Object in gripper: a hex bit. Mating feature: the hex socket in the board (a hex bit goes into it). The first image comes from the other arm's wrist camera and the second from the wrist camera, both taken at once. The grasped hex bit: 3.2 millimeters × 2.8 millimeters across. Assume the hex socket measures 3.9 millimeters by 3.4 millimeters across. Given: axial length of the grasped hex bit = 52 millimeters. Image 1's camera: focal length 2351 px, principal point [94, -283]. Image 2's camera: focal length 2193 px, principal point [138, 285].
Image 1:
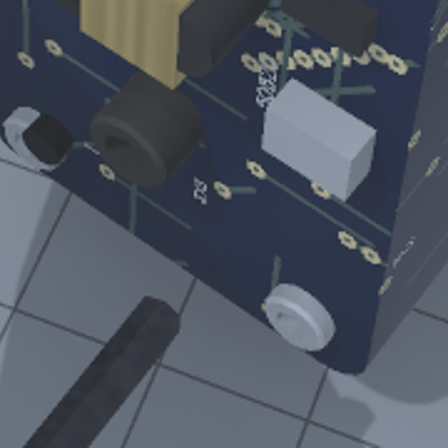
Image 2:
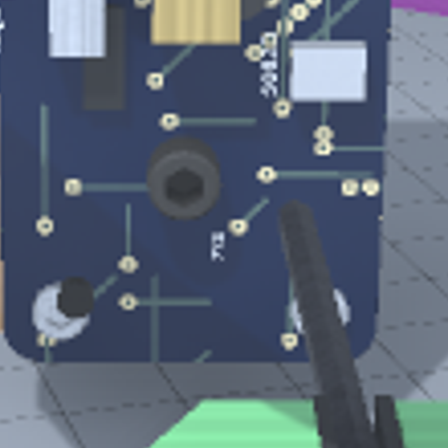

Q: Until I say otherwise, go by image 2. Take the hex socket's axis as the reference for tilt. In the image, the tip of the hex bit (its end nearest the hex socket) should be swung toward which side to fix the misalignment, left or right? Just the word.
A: right

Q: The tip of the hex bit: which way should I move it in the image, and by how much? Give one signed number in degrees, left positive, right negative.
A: -2°

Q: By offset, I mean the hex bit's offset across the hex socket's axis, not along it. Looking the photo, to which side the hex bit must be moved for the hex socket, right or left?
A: Left

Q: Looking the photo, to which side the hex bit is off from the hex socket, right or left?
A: Right

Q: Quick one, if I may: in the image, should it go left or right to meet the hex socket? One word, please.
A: left
